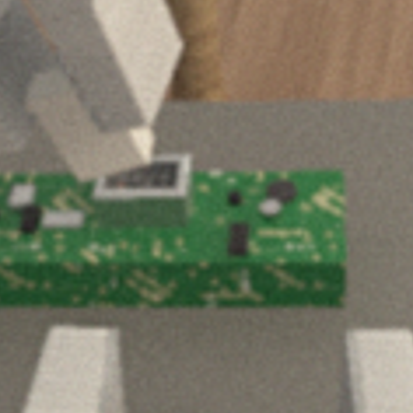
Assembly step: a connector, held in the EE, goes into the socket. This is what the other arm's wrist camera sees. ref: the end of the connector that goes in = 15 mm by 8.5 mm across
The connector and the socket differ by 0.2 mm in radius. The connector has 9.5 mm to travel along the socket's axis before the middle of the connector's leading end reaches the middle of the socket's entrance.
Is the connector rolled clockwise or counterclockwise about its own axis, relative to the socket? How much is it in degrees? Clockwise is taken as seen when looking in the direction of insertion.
Clockwise, 1 degree
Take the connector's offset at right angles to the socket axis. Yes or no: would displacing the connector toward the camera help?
No
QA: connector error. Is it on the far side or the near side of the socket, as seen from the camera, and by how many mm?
Near side, 5.5 mm
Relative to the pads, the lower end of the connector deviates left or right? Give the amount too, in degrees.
Can't tell exactly from this view: probably between 17 degrees left and 14 degrees right. I'd look again from closer, or from another side.
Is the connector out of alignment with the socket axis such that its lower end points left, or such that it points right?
Right
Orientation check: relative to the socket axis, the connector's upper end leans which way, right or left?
Left
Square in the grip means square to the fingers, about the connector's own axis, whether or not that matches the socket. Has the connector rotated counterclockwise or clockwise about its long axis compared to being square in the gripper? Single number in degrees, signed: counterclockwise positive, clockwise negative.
9
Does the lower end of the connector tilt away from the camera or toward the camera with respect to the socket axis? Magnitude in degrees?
Toward, 5 degrees
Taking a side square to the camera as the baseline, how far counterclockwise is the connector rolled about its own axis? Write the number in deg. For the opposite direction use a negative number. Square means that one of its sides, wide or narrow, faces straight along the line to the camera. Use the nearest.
-28
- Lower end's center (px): [117, 160]
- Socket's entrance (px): [141, 175]
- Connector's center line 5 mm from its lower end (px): [106, 141]
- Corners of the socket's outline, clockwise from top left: [108, 161], [180, 160], [176, 189], [102, 189]
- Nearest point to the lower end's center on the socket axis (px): [136, 139]
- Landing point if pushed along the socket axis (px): [124, 195]
